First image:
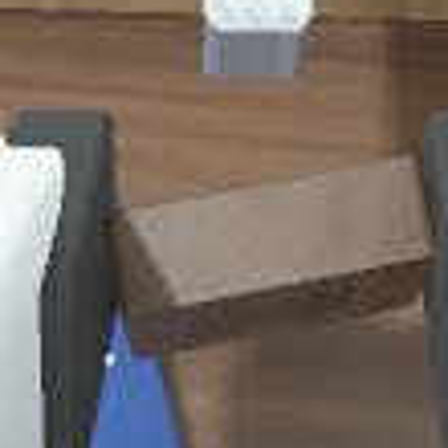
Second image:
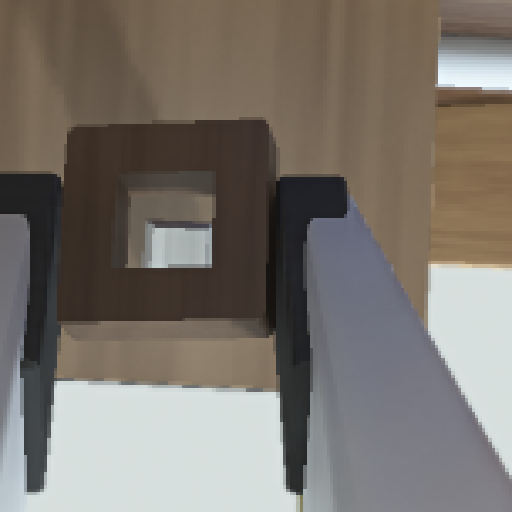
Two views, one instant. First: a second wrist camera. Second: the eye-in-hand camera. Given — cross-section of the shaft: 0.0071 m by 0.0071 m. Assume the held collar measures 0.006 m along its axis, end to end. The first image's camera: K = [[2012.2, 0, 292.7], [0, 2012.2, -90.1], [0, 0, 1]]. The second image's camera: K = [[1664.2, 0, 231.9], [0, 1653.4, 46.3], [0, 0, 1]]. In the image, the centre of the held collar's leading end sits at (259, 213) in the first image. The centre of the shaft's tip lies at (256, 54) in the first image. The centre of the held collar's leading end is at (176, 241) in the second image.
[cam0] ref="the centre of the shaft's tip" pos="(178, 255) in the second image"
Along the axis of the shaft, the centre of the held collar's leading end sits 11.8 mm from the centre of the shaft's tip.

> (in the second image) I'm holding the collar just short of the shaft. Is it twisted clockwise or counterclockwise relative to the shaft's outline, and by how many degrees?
Counterclockwise, 3 degrees.

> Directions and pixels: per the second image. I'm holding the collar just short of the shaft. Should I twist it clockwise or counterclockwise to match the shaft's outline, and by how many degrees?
Clockwise, 3 degrees.

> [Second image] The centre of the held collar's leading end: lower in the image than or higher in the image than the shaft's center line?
higher

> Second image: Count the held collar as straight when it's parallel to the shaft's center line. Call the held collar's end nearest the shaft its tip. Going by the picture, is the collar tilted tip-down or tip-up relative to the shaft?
tip-down

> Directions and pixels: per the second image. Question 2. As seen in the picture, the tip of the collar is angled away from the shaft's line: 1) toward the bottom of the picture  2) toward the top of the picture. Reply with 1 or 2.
1

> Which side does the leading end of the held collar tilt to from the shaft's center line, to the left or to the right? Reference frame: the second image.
right

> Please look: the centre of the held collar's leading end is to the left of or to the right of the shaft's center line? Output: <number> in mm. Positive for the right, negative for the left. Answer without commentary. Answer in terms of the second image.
-0.3
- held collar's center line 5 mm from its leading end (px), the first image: (273, 289)
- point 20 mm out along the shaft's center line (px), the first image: (252, 318)
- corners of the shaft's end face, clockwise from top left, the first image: (216, 29), (299, 31), (295, 78), (214, 76)
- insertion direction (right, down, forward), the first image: [0.00, -0.78, 0.63]
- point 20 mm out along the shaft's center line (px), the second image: (179, 255)
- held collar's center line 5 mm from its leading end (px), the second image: (166, 224)
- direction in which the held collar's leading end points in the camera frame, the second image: [0.16, 0.44, 0.88]
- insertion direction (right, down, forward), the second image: [-0.04, 0.12, 0.99]
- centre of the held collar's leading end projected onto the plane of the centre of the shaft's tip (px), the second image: (175, 242)
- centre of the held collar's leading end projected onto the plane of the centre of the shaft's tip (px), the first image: (260, 65)

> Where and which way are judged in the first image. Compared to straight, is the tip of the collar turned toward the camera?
Yes

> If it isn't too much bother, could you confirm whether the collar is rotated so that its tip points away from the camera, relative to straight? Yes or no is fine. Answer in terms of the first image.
No

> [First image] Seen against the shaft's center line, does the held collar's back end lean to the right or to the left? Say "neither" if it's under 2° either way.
right

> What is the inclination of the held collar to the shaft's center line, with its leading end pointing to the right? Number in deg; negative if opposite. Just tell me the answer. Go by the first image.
-12
